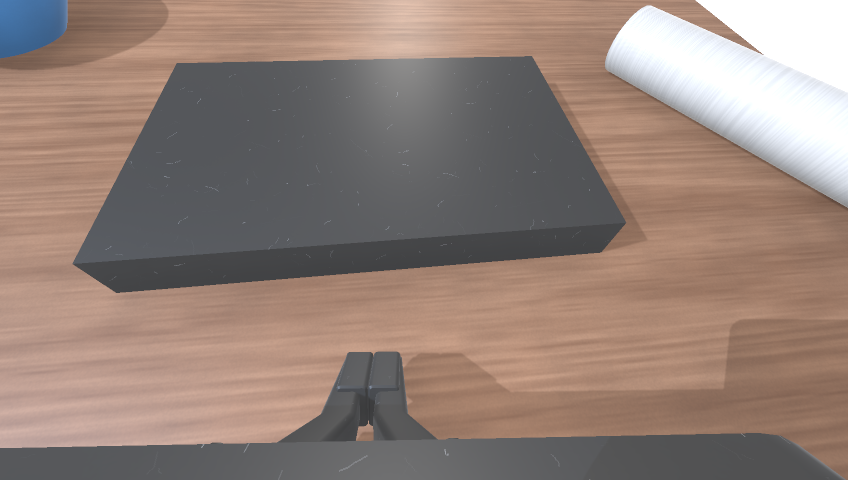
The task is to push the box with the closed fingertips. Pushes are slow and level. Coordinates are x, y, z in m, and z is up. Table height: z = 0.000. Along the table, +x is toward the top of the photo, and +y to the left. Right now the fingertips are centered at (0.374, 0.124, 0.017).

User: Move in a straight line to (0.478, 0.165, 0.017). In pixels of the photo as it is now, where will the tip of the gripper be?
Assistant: (303, 144)

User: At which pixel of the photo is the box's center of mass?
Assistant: (369, 149)

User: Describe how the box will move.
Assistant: It slides, and turns clockwise by about 25° (seen from above).
